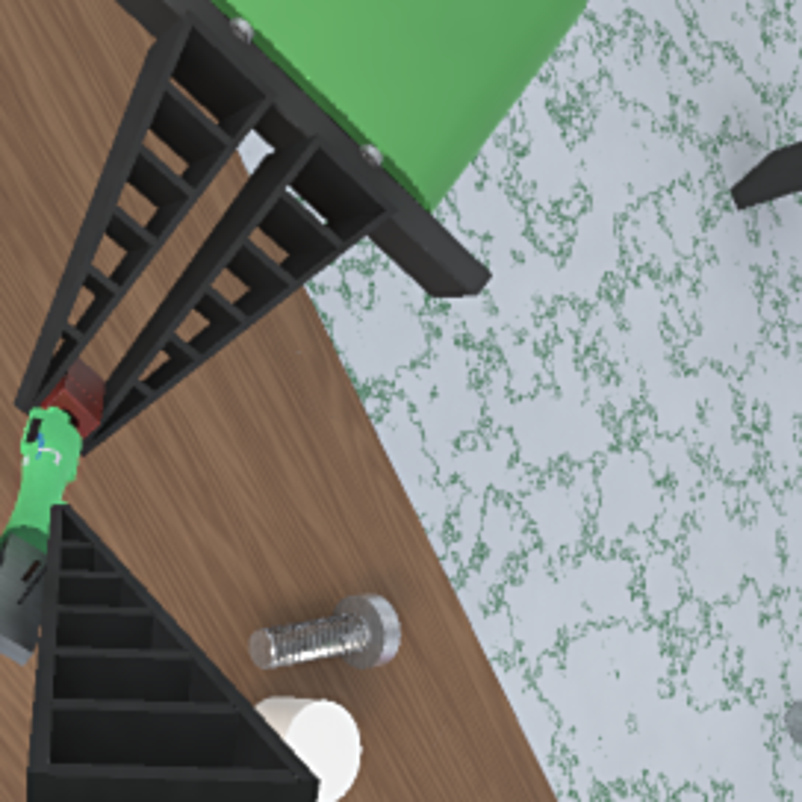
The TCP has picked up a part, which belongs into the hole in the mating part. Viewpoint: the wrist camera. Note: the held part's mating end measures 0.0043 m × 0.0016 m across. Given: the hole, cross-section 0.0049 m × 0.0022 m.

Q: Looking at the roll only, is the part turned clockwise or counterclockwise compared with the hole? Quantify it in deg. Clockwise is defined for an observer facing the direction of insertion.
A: Can't tell exactly from this view: somewhere between 17 degrees clockwise and 15 degrees counterclockwise. I'd look again from closer, or from another side.

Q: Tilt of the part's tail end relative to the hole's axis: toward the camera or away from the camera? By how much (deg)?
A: 0 degrees

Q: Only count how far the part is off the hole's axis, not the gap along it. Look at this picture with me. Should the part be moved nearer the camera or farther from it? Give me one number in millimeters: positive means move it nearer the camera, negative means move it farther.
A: -1.4 mm

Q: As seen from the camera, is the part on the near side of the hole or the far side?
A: near

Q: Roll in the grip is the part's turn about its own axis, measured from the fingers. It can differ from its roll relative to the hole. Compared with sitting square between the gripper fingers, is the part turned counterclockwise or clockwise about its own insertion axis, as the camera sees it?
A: Clockwise

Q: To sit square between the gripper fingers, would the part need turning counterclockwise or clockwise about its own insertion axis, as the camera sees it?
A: Counterclockwise

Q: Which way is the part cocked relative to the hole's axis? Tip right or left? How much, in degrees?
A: 0 degrees
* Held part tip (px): (59, 412)
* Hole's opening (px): (69, 418)
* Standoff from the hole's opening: 1.8 mm
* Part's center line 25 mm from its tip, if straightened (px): (47, 464)
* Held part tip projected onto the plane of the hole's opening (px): (60, 409)
